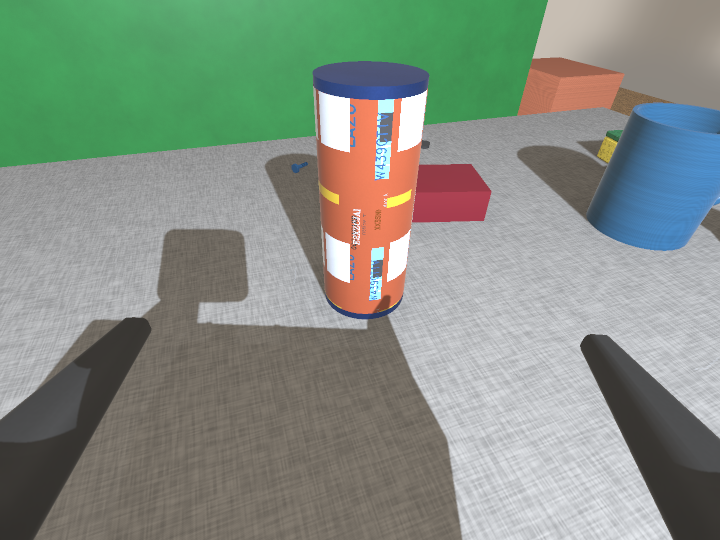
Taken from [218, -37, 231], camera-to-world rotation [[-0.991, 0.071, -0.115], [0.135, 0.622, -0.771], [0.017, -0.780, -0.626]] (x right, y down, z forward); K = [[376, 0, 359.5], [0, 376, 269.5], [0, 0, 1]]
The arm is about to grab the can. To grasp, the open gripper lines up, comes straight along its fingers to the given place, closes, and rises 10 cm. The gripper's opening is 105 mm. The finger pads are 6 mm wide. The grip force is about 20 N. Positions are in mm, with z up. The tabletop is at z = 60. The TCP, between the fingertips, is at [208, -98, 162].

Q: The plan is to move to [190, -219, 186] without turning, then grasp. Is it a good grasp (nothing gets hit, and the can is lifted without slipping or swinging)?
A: Yes.

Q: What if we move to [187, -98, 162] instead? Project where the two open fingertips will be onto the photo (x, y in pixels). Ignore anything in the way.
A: [235, 317] and [658, 333]

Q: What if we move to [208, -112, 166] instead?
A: [160, 274] and [556, 287]

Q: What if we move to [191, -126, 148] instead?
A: [242, 285] and [561, 296]

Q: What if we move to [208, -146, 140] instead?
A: [206, 269] and [483, 279]

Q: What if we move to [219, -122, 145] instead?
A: [152, 308] and [481, 320]

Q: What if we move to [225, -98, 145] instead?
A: [101, 374] and [495, 389]
